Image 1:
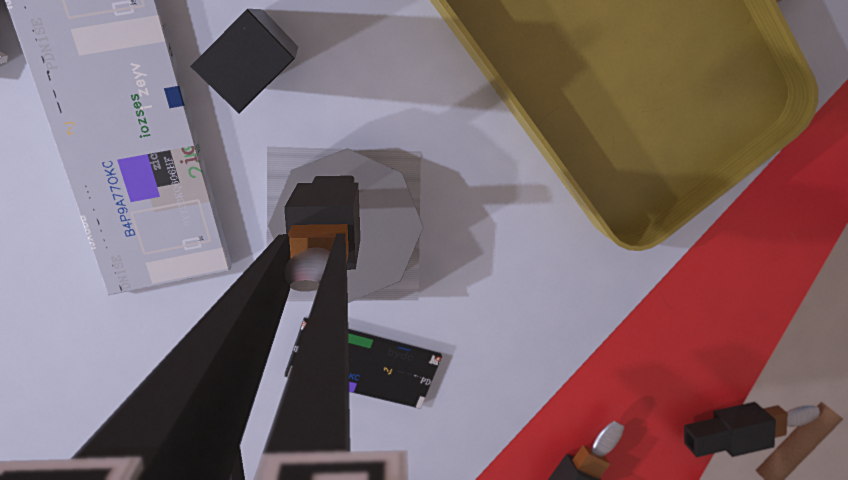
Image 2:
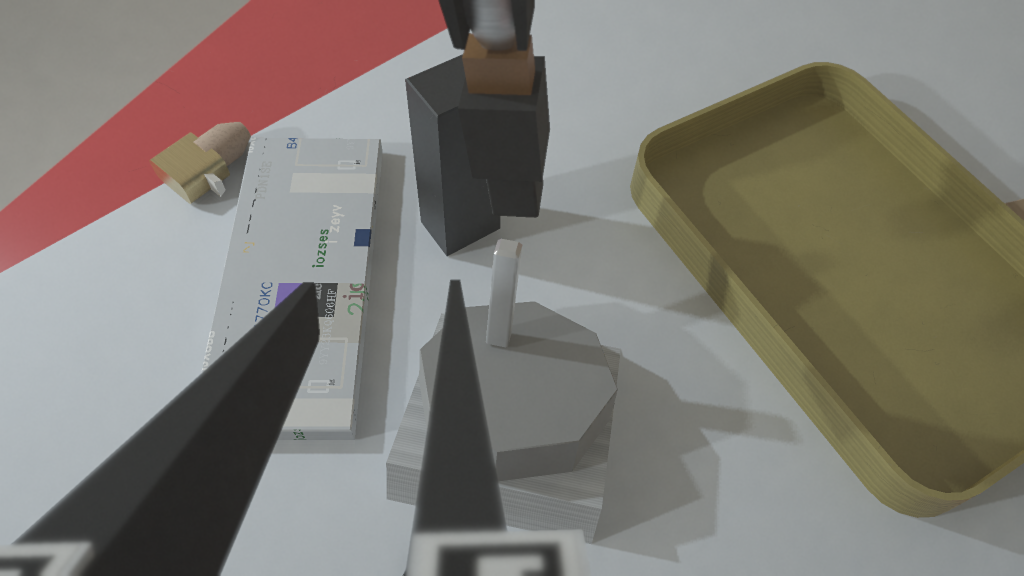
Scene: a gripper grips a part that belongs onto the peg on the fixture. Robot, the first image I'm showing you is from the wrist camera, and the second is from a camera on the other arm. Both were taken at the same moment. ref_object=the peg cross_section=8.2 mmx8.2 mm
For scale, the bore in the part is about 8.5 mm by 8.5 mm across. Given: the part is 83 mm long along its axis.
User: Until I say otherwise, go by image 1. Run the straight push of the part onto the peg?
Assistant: No. Tilt the part's rear end 7 degrees to the right and 16 degrees toward the top of the picture, pivoting on its leading end. Turn it 3 degrees clockwise, as seen from its rear end. Shift the part 1 mm to the left and 2 mm toward the bottom of the picture. Then slide it straight on.
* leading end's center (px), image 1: [335, 194]
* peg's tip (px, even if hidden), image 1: [329, 199]
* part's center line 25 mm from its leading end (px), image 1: [328, 215]
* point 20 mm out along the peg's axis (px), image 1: [331, 199]
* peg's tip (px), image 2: [508, 245]
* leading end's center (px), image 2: [518, 198]
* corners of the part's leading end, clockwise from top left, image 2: [498, 179], [544, 181], [538, 218], [492, 216]
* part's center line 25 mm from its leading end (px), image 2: [510, 143]
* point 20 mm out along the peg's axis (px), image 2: [514, 195]
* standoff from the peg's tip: 18 mm
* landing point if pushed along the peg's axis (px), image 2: [513, 243]
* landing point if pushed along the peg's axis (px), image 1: [333, 195]
